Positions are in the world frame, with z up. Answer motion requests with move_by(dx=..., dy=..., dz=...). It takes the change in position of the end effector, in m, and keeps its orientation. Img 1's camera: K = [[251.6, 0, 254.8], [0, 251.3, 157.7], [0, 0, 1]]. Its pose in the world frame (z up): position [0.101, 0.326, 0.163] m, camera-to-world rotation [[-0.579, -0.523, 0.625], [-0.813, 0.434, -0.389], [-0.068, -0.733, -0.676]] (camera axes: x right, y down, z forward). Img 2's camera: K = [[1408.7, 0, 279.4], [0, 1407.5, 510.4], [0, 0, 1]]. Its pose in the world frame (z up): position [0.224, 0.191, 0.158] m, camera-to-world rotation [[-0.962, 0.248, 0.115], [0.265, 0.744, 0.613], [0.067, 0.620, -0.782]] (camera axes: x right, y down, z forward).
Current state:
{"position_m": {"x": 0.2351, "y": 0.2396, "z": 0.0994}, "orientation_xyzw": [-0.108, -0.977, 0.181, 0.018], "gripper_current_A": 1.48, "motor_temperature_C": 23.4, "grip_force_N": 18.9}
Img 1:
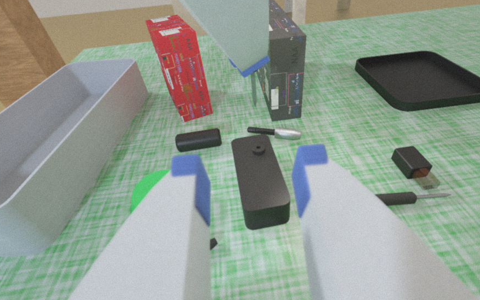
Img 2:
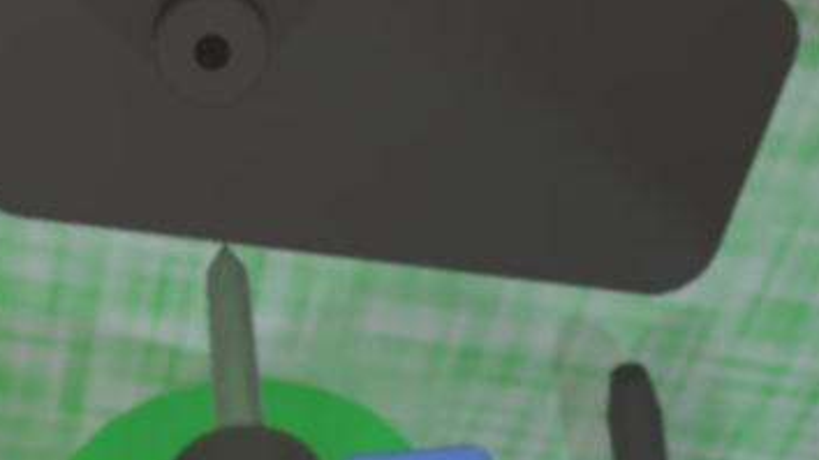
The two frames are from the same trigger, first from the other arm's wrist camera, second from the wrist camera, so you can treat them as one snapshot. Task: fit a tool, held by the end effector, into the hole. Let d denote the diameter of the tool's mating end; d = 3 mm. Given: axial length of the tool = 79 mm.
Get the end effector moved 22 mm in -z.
move_by(dx=0.0000, dy=0.0000, dz=-0.0220)
